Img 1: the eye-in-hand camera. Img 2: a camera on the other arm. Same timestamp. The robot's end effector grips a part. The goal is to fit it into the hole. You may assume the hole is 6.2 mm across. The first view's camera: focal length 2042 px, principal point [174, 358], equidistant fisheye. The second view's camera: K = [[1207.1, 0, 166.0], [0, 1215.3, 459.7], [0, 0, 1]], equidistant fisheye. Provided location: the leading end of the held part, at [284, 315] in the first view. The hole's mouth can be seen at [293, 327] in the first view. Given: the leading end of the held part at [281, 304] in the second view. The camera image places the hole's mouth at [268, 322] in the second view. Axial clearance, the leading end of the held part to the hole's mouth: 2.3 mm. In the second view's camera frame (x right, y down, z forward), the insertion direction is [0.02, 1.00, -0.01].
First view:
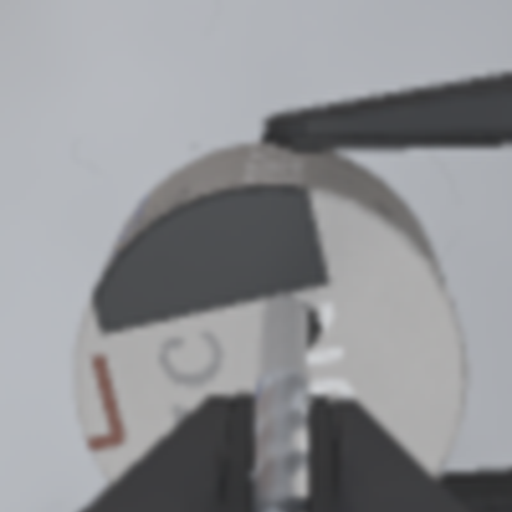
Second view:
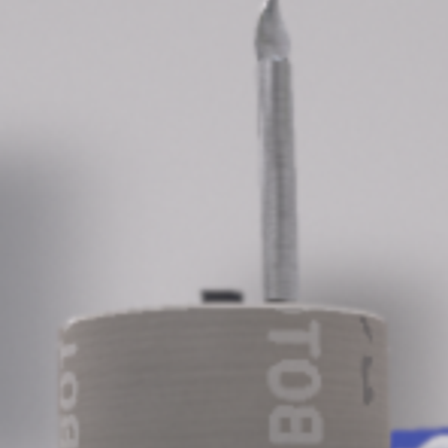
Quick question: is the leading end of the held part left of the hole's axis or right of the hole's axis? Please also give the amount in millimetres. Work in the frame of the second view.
Right, 2 mm

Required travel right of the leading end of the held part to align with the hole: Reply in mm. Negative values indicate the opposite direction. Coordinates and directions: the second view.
-2

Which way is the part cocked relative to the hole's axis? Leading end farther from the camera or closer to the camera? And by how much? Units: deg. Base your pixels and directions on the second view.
0°

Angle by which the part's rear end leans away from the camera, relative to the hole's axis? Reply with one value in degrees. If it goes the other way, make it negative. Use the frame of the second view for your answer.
0

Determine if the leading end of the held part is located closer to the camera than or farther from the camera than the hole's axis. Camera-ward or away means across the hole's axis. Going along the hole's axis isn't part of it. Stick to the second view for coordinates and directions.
Farther

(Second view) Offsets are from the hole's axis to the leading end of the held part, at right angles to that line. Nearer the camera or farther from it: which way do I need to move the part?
Nearer the camera.
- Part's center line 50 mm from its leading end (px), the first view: [281, 446]
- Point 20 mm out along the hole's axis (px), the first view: [292, 372]
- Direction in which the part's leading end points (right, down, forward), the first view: [0.06, -0.24, 0.97]
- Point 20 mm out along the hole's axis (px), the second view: [264, 170]
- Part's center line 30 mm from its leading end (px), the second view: [274, 83]
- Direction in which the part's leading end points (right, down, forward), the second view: [0.02, 1.00, -0.01]
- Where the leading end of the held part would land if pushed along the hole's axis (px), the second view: [281, 322]
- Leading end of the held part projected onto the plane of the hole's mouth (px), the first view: [284, 311]
